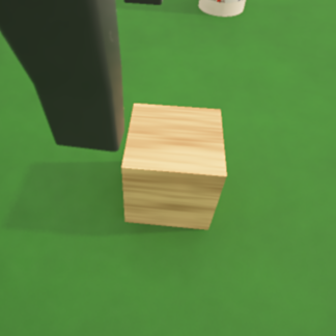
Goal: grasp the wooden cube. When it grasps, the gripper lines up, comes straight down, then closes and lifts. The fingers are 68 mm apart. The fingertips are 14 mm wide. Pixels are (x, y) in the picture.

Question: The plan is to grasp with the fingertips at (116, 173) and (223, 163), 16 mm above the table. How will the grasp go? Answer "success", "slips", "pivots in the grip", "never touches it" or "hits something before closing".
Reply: success
